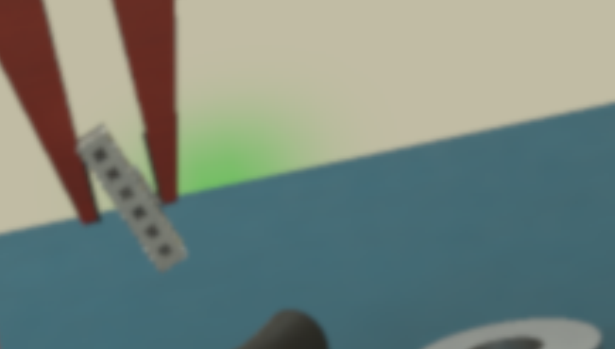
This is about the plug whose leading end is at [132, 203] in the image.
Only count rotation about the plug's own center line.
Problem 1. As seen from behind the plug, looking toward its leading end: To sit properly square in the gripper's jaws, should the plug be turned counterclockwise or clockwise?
counterclockwise
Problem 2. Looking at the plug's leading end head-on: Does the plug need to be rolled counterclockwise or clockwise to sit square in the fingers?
clockwise
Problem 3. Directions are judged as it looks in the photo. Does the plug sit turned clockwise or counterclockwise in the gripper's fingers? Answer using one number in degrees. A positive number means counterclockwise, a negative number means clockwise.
19.9
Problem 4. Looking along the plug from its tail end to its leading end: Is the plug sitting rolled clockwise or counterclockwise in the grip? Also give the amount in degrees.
19.9° clockwise
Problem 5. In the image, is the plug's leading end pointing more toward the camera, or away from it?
toward
